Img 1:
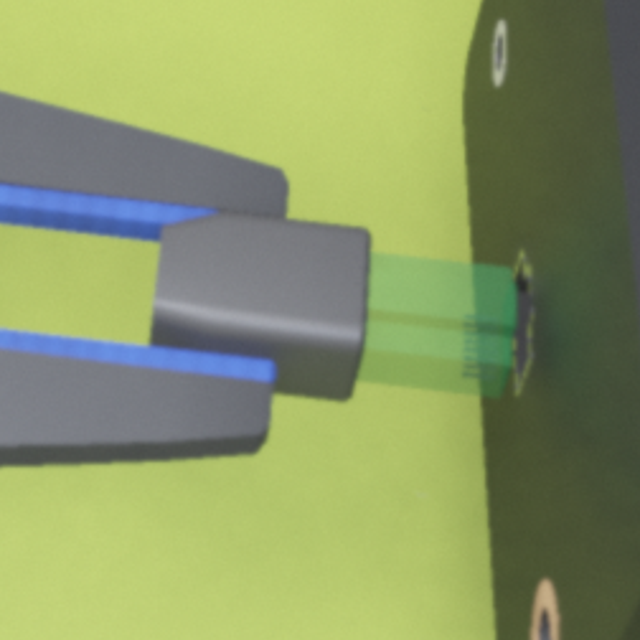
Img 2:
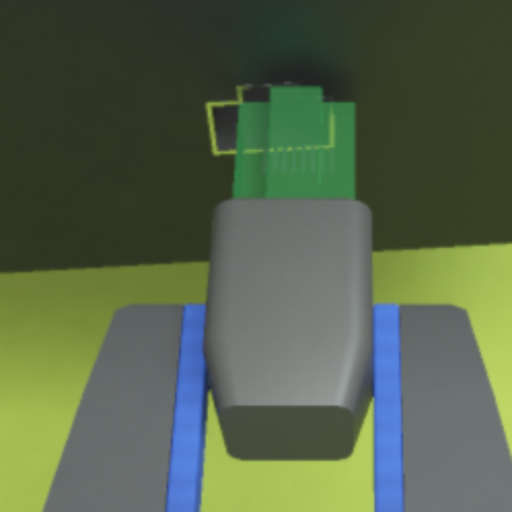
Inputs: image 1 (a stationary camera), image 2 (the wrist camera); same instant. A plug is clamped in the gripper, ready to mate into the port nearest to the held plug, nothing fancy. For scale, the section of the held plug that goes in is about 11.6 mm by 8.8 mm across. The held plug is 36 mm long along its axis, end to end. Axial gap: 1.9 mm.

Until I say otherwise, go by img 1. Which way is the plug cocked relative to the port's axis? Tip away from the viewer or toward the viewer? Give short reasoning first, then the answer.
If it were straight, the plug would be seen about 80° from end-on
It's seen about 82° from end-on
Its rear end leans 82 - 80 = 2° away from the viewer, so its tip points toward the viewer
Answer: Toward
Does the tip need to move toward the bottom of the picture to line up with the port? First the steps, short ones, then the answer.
Tip at (507, 333), port at (520, 323)
Gap along the axis ≈ 1.9 mm
Pushed straight in, it lands at (526, 334)
Its miss has a component of 10.9 px toward the bottom of the picture
Scale that way ≈ 9.76 px/mm
Offset = 10.9 / 9.76 = 1.1 mm
Answer: No
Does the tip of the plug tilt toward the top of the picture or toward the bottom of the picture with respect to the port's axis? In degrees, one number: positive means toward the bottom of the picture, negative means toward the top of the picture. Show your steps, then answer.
Tip at (507, 333)
30 mm back along its center line: (215, 298)
If it were straight, that would be at (214, 317)
The difference has a component of 18.6 px toward the top of the picture
At about 9.82 px/mm, that's 18.6 / 9.82 = 1.9 mm
Its rear end leans asin(1.9 / 30) = 4° that way, so its tip points toward the bottom of the picture
Answer: +4
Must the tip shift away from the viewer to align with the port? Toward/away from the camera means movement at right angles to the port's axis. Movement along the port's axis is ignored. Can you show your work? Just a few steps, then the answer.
Img 1: tip at (507, 333), port at (520, 323)
Img 2: tip at (298, 122), port at (271, 125)
Let g be the gap along the axis, d the offset away from img 1's camera, and s the offset downward in img 1
s ≈ 1.1 mm
In img 1 it looks 1.2 mm out along the axis: 0.98 g + 0.18 d = 1.2
In img 2 it looks 2.7 mm across the axis (right is positive): -0.51 d + 0.86 s = 2.7
Solving: g = 1.9 mm, d = -3.4 mm
Answer: Yes
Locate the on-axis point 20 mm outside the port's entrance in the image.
(328, 312)
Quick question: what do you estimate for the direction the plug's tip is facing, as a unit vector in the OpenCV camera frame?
[0.99, 0.11, -0.03]
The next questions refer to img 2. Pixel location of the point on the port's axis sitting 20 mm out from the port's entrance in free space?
(279, 280)
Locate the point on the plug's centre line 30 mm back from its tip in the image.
(290, 372)
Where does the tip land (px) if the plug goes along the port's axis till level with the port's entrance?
(297, 109)
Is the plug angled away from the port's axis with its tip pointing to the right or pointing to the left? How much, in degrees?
Right, 4 deg
